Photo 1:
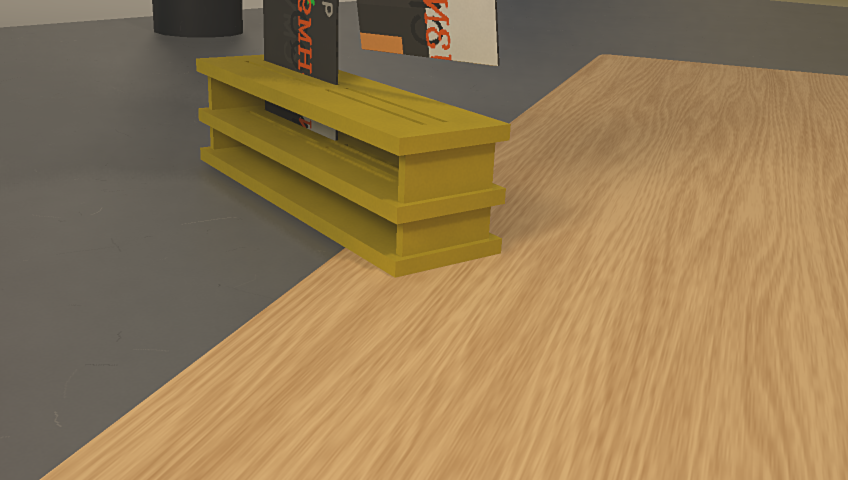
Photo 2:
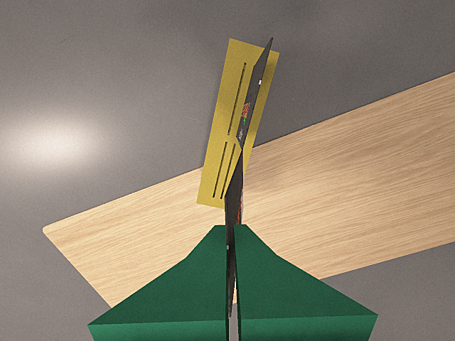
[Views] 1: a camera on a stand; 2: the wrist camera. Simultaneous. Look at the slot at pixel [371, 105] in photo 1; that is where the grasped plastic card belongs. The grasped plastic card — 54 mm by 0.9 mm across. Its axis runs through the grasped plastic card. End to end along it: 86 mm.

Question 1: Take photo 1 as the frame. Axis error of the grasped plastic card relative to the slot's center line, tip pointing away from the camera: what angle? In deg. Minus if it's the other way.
5

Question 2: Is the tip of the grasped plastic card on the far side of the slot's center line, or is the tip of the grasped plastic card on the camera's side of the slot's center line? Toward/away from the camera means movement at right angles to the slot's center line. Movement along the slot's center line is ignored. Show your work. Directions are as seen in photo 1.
Photo 1: tip at (426, 57), slot at (371, 105)
Photo 2: tip at (242, 180), slot at (219, 171)
Let g be the gap along the axis, d the offset away from photo 1's camera, and s the offset to the right in photo 1
s ≈ 16.3 mm
In photo 1 it looks 15.3 mm out along the axis: 0.98 g + 0.2 d - 0.01 s = 15.3
In photo 2 it looks 5.7 mm out along the axis: 0.33 g - 0.72 d + 0.61 s = 5.7
Solving: g = 13.3 mm, d = 12.0 mm
So: far side

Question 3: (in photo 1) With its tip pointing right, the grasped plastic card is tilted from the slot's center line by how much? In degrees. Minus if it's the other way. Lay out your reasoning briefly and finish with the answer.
Tip at (426, 57)
10 mm back along its center line: (424, 24)
If it were straight, that would be at (428, 23)
The difference has a component of 4.0 px left
At about 3.29 px/mm, that's 4.0 / 3.29 = 1.2 mm
Its rear end leans asin(1.2 / 10) = 7° that way, so its tip points right
So: 7

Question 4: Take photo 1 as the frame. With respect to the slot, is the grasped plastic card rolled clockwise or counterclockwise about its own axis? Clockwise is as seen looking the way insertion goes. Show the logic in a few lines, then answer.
Across its tip, its midline runs from (365, 49) to (494, 65)
Matched to the slot, that would run from (381, 44) to (478, 71)
So it's rolled about 15° counterclockwise
So: counterclockwise

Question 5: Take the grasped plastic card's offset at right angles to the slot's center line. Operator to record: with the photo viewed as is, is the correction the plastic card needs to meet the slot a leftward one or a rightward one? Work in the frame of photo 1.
Leftward

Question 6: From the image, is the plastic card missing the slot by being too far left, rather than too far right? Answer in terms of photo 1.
No
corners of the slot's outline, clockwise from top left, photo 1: (325, 90), (329, 89), (425, 123), (420, 124)
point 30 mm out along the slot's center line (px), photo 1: (373, 2)
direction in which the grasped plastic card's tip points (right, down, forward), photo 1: [0.08, 0.90, 0.43]
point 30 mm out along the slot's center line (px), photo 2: (218, 184)
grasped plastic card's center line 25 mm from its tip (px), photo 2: (240, 193)
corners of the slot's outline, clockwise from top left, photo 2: (225, 142), (227, 142), (214, 197), (212, 196)
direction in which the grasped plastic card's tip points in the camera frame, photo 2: [0.14, -0.29, 0.95]
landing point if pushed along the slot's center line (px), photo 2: (241, 175)
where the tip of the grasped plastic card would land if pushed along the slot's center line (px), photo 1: (425, 99)

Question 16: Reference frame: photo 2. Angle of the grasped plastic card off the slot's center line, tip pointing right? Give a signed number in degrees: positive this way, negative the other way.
9
